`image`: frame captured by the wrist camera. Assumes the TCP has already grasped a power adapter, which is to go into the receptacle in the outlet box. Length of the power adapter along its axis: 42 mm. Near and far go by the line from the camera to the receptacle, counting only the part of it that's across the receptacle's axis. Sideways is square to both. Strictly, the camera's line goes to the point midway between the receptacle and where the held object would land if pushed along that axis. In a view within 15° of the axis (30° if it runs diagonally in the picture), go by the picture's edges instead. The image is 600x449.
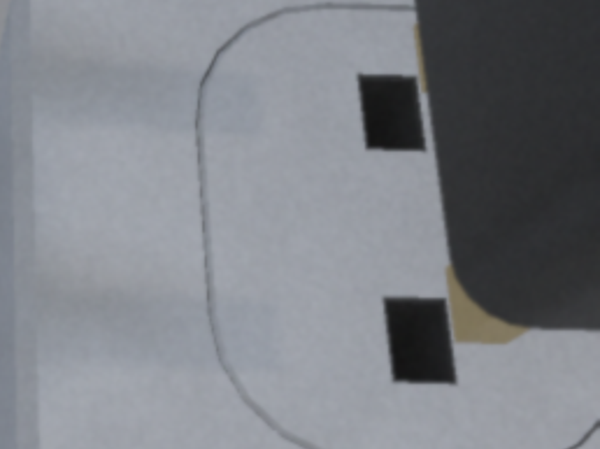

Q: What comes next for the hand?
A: It's lined up and straight, so slide it straight in.
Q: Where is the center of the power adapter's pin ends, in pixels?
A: (454, 181)
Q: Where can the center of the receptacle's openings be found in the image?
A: (405, 222)
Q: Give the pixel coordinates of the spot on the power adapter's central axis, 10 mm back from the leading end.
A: (520, 119)
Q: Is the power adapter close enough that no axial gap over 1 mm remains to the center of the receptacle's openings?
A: no
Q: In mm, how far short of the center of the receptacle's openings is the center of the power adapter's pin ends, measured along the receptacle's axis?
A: 8.7 mm
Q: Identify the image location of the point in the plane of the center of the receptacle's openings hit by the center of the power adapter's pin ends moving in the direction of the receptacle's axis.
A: (405, 226)
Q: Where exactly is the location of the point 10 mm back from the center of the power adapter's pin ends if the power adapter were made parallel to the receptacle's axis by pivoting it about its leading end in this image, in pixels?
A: (521, 119)
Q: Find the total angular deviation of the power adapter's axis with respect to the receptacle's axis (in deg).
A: 0
